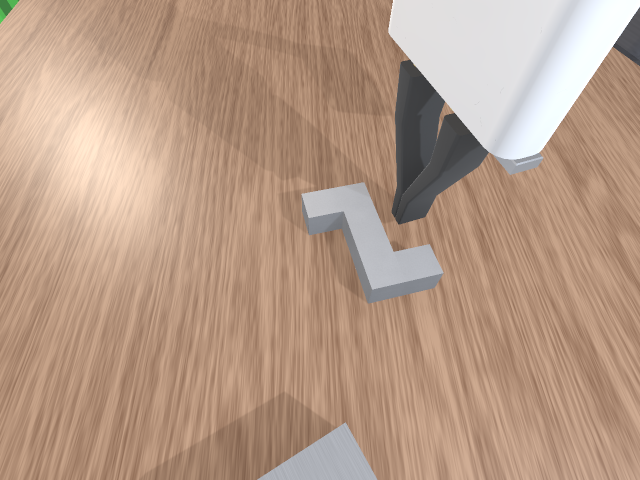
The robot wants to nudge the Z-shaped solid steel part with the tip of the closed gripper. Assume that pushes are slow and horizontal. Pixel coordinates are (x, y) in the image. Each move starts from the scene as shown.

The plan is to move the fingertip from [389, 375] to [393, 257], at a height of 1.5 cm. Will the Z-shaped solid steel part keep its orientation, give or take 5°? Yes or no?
No

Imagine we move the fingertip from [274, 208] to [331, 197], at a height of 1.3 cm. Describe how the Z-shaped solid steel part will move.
It slides, and turns clockwise by about 25° (seen from above).

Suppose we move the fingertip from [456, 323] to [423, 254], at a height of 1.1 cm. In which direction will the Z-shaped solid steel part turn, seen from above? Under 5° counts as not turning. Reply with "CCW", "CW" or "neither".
CCW
